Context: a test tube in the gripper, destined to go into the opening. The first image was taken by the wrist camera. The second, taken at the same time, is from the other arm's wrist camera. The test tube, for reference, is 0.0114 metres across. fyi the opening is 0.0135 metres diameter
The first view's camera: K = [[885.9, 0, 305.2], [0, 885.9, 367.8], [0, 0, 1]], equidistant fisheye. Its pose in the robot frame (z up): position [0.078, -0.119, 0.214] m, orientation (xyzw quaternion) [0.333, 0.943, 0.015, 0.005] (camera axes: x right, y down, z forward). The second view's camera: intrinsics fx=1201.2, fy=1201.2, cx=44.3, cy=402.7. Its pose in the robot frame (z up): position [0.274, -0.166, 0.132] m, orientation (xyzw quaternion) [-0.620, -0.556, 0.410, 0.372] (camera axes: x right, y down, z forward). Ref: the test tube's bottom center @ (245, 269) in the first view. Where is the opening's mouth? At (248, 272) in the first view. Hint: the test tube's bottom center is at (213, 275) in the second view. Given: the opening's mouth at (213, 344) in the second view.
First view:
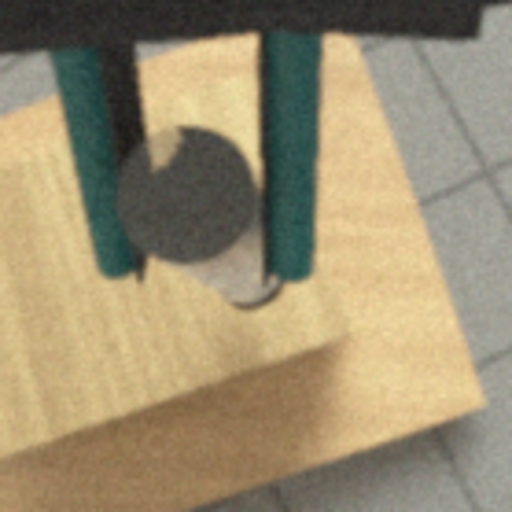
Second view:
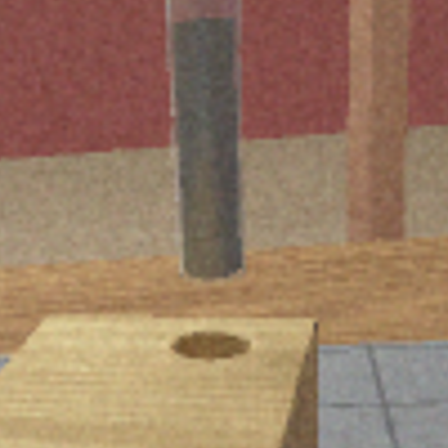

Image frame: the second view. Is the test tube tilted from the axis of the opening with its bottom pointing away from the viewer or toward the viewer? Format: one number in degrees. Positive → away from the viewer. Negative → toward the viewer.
0
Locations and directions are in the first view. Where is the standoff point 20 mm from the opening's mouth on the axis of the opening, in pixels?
(240, 263)
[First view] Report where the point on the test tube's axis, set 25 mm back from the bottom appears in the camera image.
(233, 254)
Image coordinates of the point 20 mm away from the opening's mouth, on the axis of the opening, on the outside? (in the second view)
(208, 232)
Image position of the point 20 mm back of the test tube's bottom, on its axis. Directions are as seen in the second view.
(208, 159)
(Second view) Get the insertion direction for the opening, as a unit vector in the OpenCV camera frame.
[0.09, 0.92, 0.39]
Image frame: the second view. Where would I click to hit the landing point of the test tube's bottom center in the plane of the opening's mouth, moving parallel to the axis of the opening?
(216, 343)
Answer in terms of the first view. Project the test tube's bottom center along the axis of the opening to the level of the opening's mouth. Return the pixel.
(250, 274)
